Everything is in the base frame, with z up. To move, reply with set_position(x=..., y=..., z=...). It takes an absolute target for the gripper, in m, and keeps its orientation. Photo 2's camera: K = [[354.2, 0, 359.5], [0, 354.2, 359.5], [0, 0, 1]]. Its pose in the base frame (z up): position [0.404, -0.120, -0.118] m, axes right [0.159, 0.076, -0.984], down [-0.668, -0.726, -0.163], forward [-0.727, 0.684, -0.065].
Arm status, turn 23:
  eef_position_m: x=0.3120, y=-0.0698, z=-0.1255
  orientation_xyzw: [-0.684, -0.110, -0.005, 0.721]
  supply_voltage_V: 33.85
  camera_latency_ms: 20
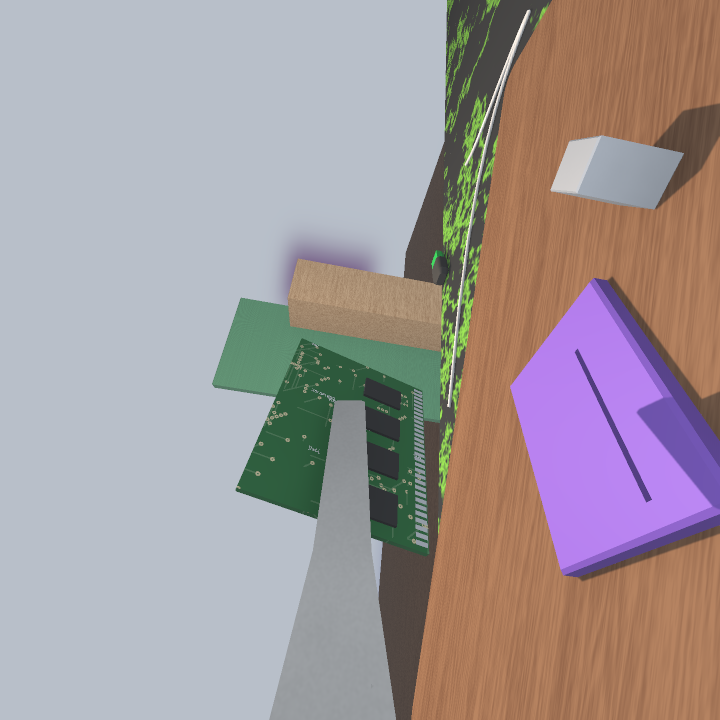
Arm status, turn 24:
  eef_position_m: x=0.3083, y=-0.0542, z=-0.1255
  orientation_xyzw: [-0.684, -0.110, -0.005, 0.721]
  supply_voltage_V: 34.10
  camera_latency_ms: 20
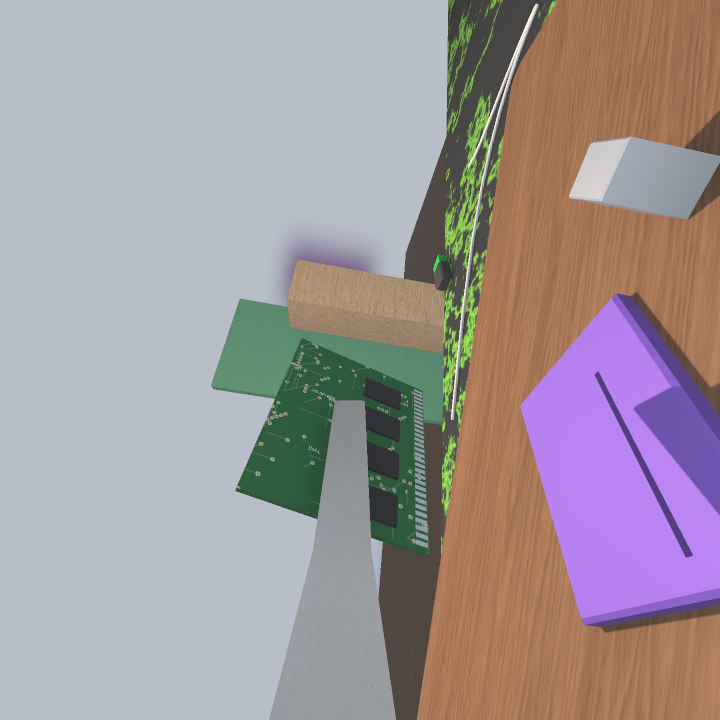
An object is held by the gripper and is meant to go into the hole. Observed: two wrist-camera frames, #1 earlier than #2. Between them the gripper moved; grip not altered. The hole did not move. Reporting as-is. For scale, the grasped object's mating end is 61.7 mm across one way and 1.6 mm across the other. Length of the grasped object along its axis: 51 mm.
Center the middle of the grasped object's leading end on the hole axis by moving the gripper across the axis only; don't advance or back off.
set_position(x=0.3234, y=-0.0486, z=-0.1255)
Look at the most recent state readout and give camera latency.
20 ms
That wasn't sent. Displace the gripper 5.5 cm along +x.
set_position(x=0.3633, y=-0.0542, z=-0.1255)
